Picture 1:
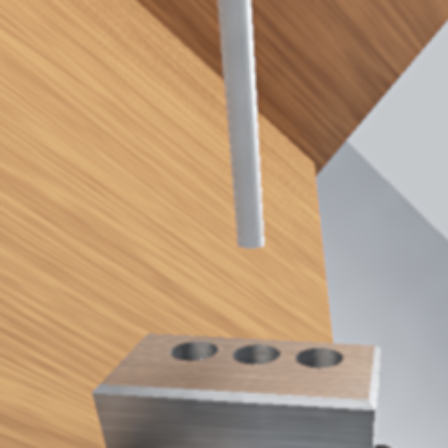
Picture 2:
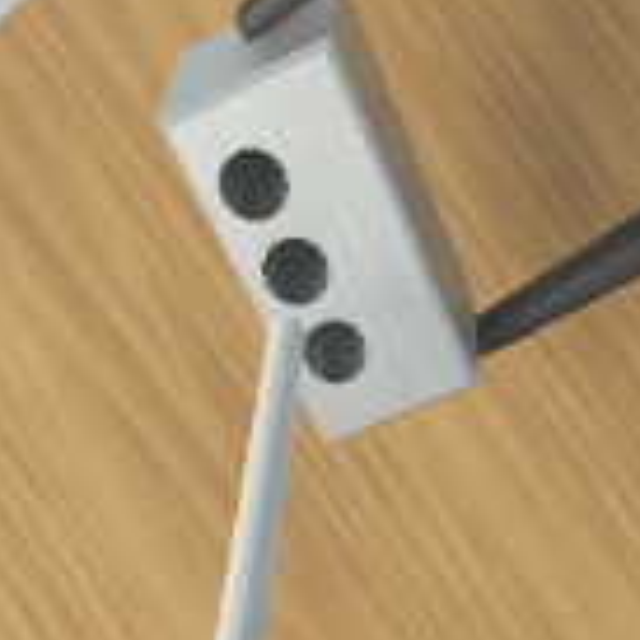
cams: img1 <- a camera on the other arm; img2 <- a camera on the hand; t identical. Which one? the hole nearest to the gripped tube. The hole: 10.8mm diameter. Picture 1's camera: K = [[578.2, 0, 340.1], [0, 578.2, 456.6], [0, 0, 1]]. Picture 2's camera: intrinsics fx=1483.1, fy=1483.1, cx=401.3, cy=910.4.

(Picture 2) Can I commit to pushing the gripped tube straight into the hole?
Yes. It's lined up and straight, so push it straight in.
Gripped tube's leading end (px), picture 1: (250, 244)
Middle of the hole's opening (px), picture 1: (256, 354)
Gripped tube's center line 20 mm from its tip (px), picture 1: (242, 130)
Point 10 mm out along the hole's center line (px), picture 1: (253, 311)
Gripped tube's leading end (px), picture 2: (287, 333)
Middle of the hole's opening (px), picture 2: (296, 272)
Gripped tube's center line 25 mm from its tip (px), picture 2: (275, 414)
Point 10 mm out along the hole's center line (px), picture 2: (292, 298)
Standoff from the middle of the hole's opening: 24.0 mm
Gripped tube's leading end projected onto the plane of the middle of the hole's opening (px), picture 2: (297, 267)
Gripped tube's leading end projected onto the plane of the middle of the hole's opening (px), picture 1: (258, 355)
